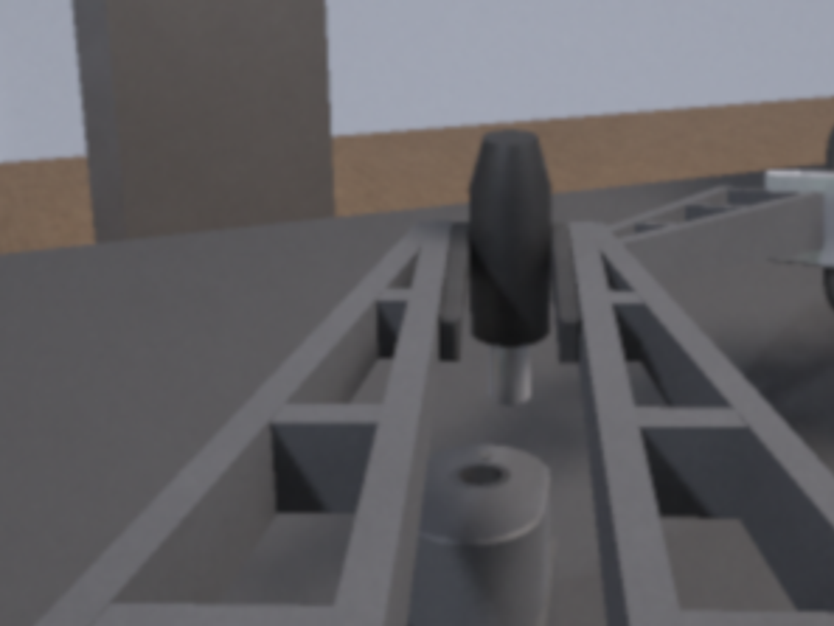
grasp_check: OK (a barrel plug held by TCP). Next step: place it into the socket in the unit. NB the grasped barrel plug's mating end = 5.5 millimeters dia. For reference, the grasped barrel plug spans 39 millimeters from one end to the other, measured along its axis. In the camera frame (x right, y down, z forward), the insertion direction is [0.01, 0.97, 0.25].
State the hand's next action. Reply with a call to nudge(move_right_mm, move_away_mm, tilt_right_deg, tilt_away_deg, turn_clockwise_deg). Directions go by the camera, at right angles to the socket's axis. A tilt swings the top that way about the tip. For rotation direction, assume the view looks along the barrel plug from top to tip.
nudge(-4.2, -7.7, 0, 6, 0)
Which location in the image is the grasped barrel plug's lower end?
(509, 400)
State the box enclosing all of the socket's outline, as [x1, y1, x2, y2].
[457, 465, 502, 485]
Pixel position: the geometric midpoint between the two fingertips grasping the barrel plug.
(510, 241)
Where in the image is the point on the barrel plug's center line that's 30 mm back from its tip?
(510, 200)
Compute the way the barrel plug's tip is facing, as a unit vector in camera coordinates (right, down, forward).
[0.00, 0.94, 0.35]
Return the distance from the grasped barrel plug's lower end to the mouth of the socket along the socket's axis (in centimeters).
0.79 cm
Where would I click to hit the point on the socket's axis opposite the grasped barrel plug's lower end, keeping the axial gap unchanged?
(479, 422)
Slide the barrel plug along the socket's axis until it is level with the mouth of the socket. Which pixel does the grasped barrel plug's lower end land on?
(510, 451)
